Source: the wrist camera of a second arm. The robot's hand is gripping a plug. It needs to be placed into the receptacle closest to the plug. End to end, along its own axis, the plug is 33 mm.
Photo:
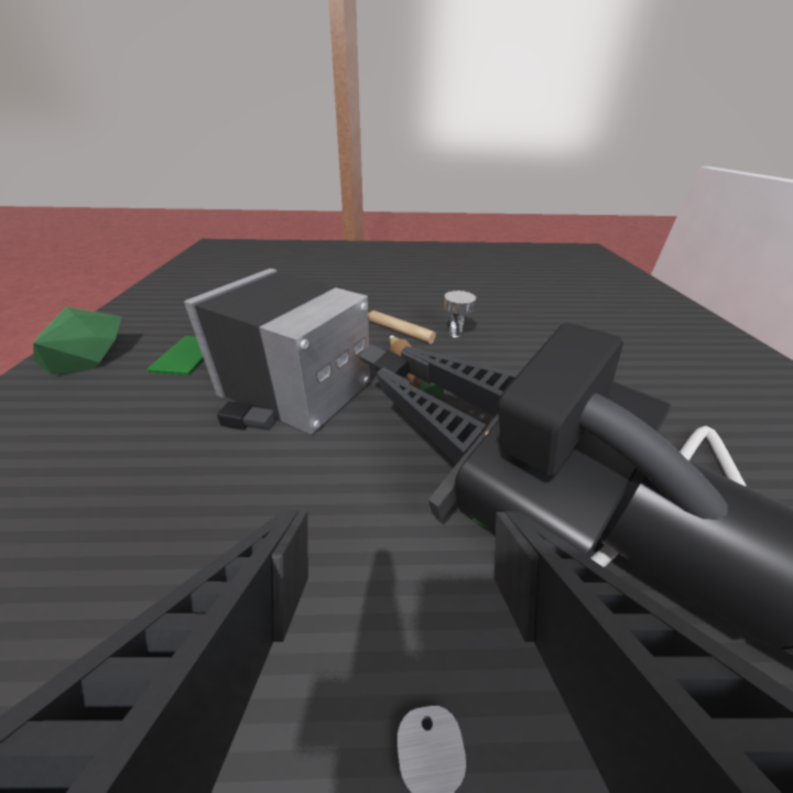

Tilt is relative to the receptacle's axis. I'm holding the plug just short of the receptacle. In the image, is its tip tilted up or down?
Up
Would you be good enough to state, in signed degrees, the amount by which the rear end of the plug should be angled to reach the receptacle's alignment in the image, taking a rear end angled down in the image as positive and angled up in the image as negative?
-8°
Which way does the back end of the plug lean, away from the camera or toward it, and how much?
Toward the camera, 10 degrees.
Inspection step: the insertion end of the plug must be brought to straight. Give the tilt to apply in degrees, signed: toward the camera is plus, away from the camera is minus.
10°
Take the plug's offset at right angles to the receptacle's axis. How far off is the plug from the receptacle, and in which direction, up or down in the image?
3.0 mm down
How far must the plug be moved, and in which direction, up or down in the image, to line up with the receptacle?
3.0 mm up
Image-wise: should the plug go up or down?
Up
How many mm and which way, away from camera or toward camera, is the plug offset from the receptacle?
3.8 mm toward the camera.
